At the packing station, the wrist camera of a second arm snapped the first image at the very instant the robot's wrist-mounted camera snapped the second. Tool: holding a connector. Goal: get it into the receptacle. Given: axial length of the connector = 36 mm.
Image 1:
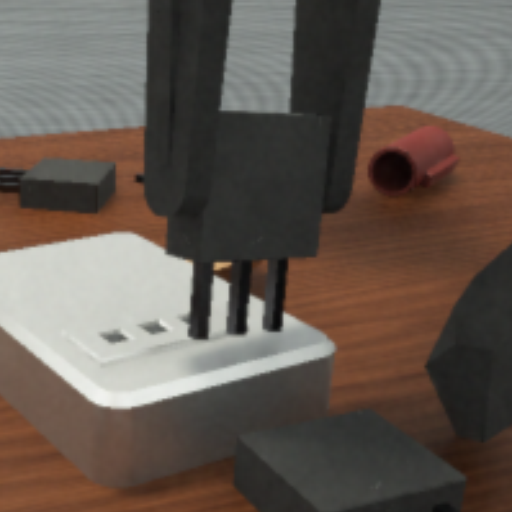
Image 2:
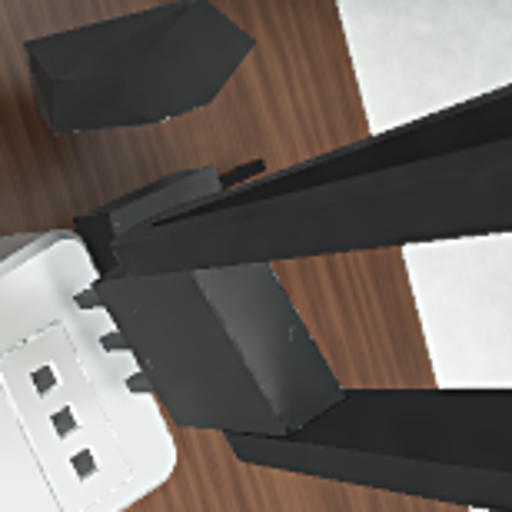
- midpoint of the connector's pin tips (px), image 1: x=235, y=333
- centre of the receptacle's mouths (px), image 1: x=155, y=327
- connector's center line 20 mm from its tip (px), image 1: x=246, y=214
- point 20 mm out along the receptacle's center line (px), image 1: x=160, y=216
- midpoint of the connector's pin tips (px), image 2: x=108, y=341
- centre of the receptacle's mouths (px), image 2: x=66, y=421
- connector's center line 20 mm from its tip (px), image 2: x=186, y=337
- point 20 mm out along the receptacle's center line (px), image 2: x=161, y=434
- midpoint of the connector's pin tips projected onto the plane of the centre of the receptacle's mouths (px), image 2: x=101, y=341
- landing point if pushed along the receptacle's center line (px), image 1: x=235, y=342
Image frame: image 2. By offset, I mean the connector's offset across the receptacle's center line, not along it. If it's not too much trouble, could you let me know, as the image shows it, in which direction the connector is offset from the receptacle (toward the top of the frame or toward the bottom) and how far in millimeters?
Toward the top of the frame, 13 mm
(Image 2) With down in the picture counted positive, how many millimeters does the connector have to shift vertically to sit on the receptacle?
13 mm
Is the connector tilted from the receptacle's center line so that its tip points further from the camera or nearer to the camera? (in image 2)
further
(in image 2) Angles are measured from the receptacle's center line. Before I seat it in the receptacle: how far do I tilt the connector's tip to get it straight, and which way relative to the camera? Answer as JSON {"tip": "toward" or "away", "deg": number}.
{"tip": "toward", "deg": 11}
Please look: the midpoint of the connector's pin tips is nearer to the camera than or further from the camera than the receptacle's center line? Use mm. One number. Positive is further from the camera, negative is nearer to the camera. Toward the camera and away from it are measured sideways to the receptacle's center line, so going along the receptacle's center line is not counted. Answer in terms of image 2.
5
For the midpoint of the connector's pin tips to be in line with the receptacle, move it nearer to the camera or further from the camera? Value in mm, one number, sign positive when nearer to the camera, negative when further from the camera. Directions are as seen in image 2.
5
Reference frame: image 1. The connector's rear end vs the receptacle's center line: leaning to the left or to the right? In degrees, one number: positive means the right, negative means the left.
1
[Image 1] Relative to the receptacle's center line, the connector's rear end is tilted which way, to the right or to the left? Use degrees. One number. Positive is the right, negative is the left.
1
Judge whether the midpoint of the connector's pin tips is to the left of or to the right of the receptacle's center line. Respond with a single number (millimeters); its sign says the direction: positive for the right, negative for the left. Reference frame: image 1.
14
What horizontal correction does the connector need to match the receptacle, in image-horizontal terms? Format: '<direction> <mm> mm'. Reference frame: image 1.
left 14 mm
